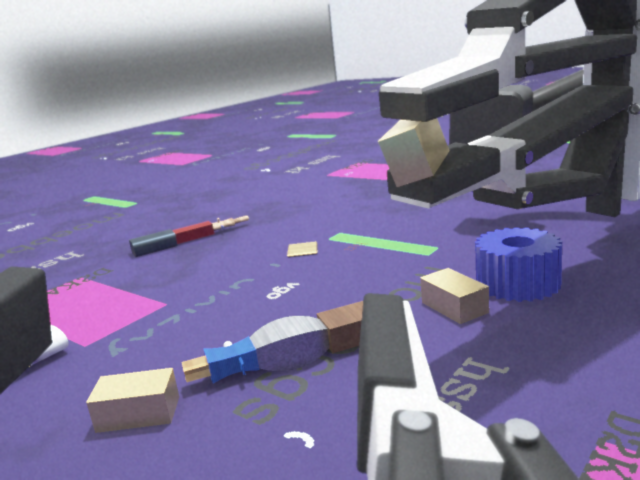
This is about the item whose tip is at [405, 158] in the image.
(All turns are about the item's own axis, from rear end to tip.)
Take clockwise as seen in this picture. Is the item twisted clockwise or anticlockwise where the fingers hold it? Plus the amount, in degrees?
17.4° anticlockwise

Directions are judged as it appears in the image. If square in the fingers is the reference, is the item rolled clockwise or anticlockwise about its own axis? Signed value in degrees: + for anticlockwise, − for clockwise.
17.4

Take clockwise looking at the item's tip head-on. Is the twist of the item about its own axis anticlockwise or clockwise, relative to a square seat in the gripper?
anticlockwise

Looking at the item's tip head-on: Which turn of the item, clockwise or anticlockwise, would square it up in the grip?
clockwise
